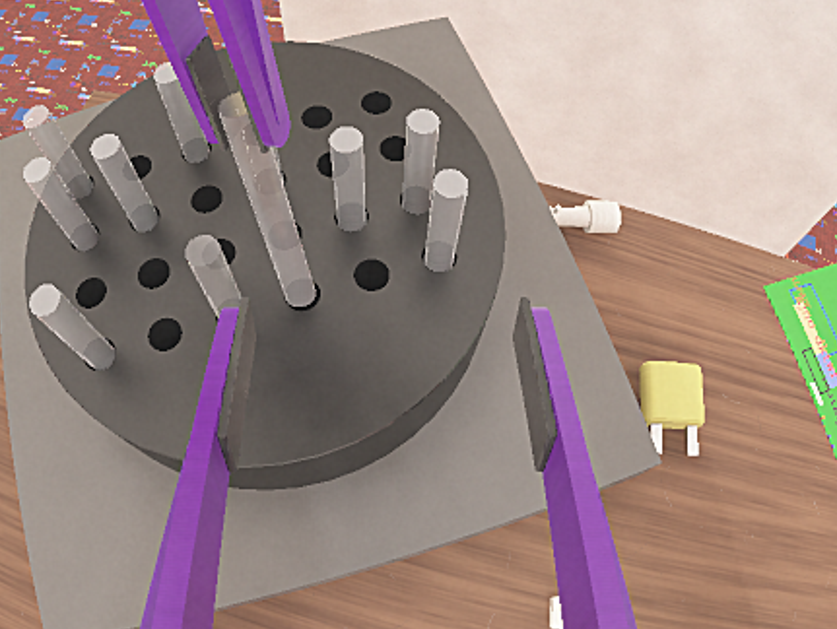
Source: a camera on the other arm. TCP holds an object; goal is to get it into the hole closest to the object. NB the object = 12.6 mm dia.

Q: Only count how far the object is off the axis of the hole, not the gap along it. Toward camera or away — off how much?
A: 2.3 mm toward the camera.

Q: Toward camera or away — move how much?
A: 2.3 mm away from the camera.

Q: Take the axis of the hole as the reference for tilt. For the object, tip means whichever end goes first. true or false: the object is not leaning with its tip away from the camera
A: true

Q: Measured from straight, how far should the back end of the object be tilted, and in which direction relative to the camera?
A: 12°, toward the camera

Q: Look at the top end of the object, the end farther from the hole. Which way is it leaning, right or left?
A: Left

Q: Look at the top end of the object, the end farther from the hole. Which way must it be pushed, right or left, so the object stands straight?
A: Right
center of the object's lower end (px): (301, 295)
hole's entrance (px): (302, 294)
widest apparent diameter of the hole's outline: 36 px
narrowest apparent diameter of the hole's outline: 32 px
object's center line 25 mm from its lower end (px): (288, 258)
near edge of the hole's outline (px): (306, 310)
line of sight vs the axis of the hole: 26°
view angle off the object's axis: 38°
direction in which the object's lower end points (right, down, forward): [0.11, 0.54, 0.83]
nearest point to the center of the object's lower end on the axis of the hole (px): (301, 290)
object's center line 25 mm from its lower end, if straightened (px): (294, 268)
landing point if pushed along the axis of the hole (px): (302, 299)
